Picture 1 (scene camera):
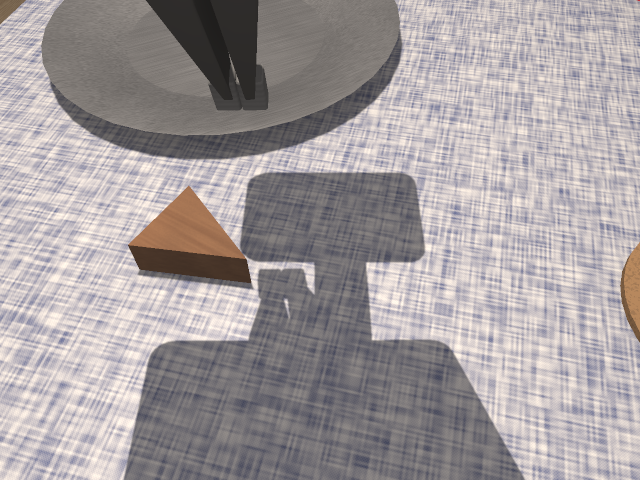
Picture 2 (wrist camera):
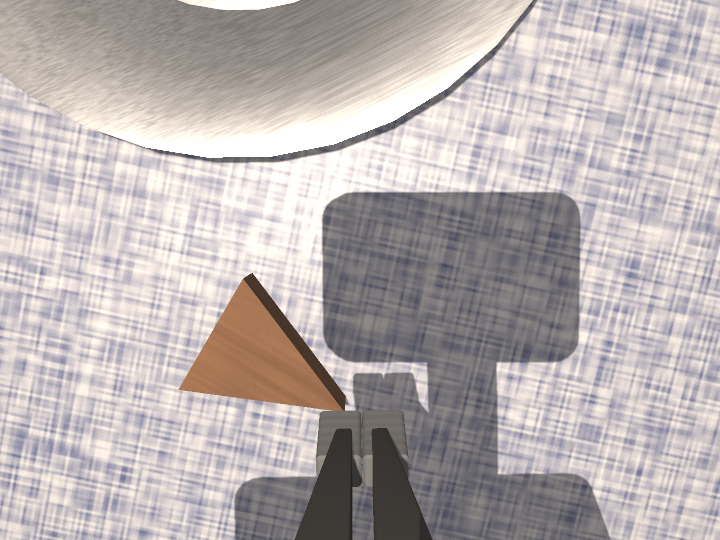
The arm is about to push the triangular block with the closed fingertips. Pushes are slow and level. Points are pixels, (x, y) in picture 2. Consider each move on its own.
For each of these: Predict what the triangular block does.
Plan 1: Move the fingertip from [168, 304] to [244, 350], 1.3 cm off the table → It slides along with almost no turn.
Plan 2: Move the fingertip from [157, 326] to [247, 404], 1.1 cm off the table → It slides, and turns counterclockwise by about 60° (seen from above).
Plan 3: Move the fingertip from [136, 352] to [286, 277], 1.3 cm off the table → It slides, and turns clockwise by about 30° (seen from above).
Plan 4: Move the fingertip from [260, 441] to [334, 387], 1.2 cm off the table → It slides, and turns counterclockwise by about 20° (seen from above).
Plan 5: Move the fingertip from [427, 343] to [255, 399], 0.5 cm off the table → It slides, and turns clockwise by about 70° (seen from above).
